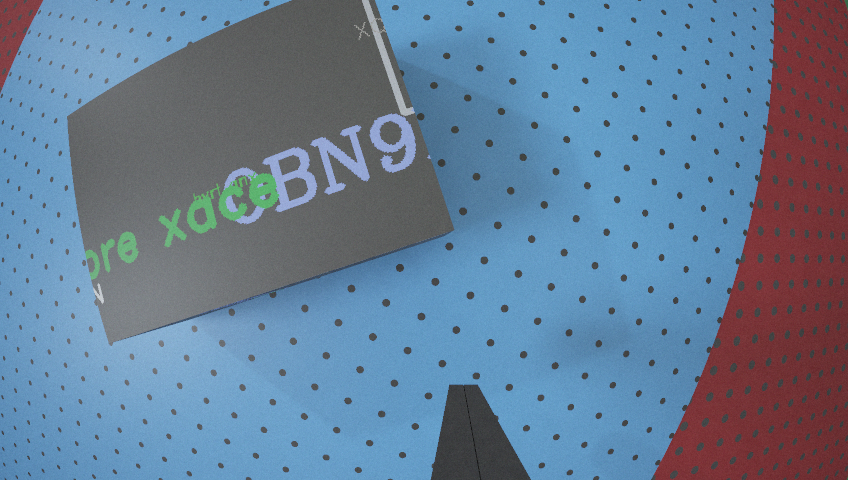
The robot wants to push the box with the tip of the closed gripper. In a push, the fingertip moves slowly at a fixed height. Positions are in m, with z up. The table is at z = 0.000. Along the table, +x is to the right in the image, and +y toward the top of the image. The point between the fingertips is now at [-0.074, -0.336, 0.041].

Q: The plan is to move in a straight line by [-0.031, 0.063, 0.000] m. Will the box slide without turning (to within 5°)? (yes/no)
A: no

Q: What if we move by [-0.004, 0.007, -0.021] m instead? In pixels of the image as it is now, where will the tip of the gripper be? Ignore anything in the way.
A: [442, 355]

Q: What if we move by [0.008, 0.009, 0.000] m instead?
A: [495, 368]

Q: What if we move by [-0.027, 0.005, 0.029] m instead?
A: [326, 430]

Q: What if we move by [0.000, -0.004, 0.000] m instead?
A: [461, 419]

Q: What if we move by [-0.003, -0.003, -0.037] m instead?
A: [442, 373]

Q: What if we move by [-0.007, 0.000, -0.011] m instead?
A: [433, 390]
